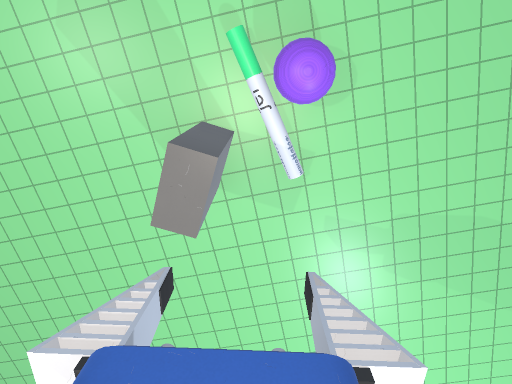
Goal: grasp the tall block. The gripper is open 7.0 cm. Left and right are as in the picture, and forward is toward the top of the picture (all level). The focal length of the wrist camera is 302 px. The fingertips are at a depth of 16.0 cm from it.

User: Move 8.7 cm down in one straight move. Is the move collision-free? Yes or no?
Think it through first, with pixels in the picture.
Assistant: Path of the gripper's tip: [238, 280] to [247, 213]
Height above the table: 15.9 cm to 7.2 cm
After 5.0 cm, a finger hits the tall block at [193, 237].
Answer: No

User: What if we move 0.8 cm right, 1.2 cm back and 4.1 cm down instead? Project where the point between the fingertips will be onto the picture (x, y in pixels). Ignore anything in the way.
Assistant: [255, 258]

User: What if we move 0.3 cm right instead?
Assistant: [245, 280]
